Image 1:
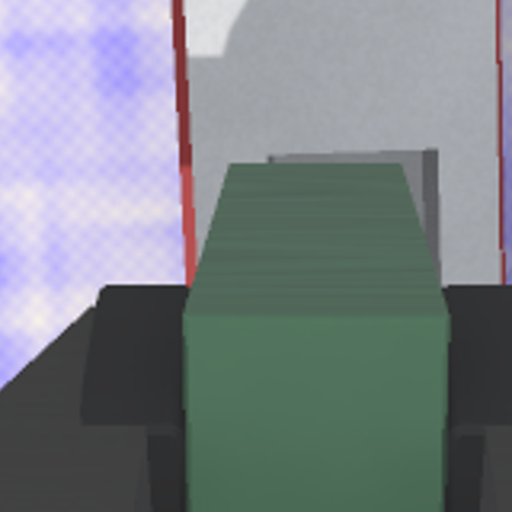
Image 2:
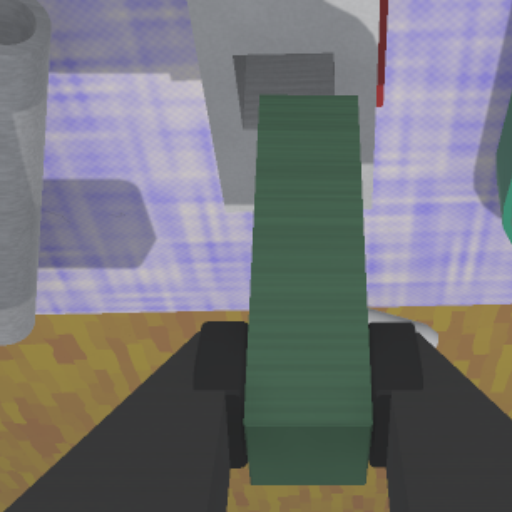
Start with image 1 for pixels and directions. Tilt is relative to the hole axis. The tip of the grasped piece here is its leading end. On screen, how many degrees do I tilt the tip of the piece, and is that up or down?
6°, down
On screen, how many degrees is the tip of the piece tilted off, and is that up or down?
6°, up
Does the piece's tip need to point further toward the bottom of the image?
Yes
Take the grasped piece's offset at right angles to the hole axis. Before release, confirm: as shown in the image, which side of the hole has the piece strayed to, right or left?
Left
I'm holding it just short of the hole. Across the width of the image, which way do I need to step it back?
To the right.
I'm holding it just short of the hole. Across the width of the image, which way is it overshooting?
To the left.
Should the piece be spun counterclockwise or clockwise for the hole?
Counterclockwise
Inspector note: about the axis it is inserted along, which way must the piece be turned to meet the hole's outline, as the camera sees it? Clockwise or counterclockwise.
counterclockwise
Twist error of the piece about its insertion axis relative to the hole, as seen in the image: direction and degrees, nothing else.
clockwise 2°
